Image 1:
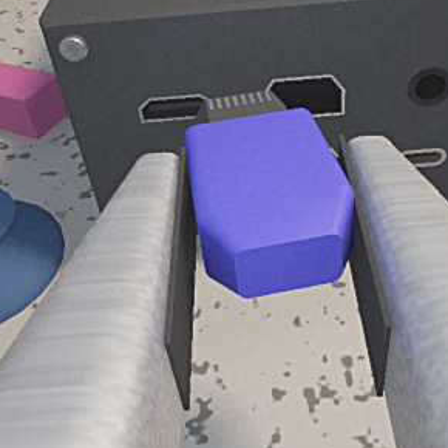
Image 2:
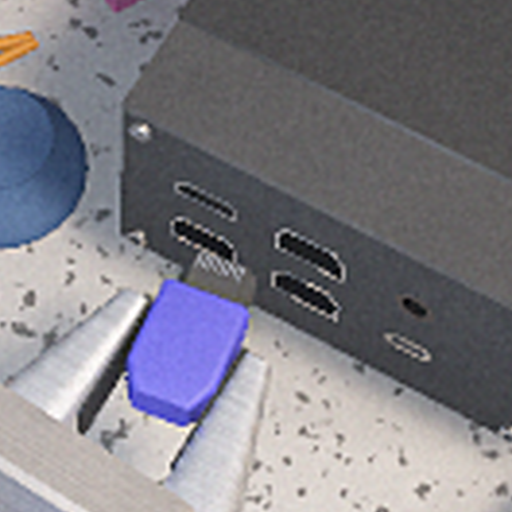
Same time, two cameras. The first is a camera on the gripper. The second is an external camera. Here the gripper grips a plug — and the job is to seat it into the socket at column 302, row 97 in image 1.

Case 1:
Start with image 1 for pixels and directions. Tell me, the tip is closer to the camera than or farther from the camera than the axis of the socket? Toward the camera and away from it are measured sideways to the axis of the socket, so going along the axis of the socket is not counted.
Closer

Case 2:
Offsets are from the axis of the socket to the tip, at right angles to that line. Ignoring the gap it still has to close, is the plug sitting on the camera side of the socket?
Yes

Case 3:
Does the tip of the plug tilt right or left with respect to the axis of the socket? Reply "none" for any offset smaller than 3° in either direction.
Left

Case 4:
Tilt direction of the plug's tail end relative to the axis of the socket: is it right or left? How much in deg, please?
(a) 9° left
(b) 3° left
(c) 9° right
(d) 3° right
c

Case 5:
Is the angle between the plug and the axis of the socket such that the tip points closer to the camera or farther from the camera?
Farther

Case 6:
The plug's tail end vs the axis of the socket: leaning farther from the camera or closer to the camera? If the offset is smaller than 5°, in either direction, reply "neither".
Closer
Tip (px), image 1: x=239, y=116
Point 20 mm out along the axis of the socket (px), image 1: x=315, y=162
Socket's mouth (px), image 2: x=309, y=253
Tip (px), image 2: x=222, y=269
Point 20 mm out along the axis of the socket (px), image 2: x=265, y=325
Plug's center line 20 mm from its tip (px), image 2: x=188, y=343
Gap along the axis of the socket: 0.0173 m
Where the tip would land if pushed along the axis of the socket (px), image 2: x=261, y=207
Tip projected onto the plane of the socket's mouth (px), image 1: x=237, y=63
